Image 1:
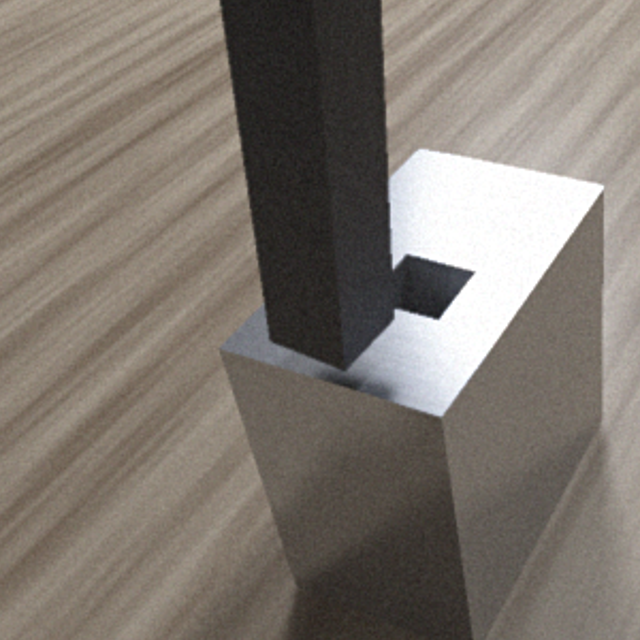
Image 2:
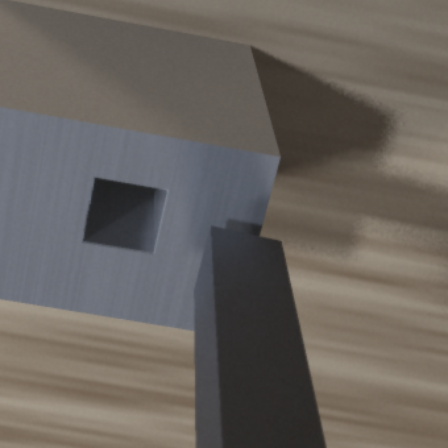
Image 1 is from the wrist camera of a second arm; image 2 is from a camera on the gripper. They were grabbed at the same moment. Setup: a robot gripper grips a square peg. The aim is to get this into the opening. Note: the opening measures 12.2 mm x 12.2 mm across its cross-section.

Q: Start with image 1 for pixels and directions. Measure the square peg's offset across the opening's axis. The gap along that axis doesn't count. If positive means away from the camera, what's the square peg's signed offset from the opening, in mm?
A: -14 mm
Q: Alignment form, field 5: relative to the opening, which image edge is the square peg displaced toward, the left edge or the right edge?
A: Left edge
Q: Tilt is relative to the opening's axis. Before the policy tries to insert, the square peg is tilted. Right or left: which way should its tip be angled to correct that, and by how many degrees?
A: Right, 5 degrees
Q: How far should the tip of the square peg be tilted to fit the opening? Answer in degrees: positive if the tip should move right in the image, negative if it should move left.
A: +5°
